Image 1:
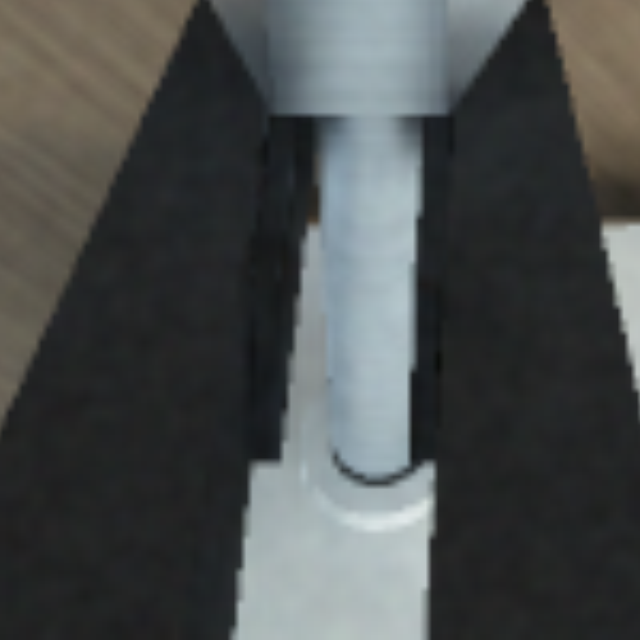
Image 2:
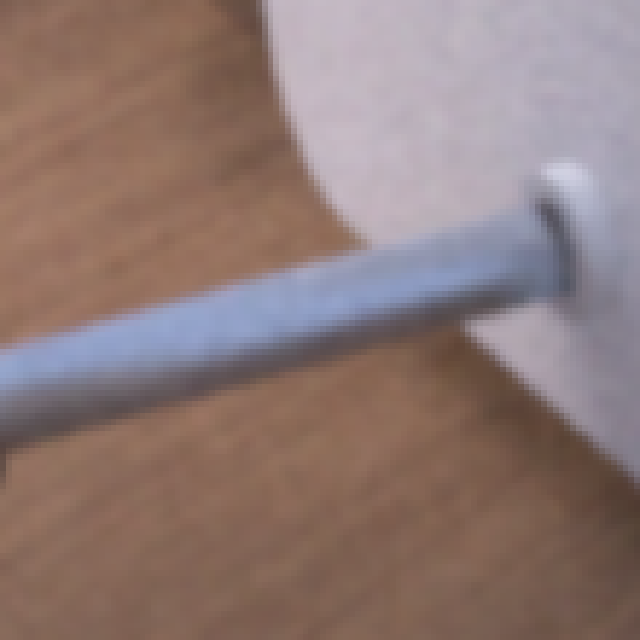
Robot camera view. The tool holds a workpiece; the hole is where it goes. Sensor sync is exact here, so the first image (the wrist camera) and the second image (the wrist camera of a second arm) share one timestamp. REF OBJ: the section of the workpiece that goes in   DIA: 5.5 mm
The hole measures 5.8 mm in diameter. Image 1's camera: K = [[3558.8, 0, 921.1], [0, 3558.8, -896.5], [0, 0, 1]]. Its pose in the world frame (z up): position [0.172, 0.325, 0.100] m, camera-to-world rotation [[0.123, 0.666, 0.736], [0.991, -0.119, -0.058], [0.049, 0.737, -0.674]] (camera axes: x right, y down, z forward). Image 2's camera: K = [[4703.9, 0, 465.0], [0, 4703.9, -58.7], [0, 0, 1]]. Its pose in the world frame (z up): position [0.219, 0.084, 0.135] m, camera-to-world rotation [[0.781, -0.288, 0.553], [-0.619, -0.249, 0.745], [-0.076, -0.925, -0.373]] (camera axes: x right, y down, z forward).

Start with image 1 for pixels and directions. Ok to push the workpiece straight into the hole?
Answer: Yes. It's lined up and straight, so push it straight in.
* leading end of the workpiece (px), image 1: (380, 427)
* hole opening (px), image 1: (380, 436)
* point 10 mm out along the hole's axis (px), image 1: (378, 361)
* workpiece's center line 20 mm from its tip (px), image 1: (376, 272)
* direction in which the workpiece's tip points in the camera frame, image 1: [-0.10, 0.68, 0.73]
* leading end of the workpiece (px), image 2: (536, 253)
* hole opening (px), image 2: (554, 248)
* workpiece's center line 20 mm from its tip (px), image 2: (211, 344)
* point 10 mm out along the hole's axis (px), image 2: (395, 292)
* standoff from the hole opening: 1 mm
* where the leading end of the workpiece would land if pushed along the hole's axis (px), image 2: (554, 248)
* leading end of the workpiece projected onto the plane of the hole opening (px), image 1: (380, 436)
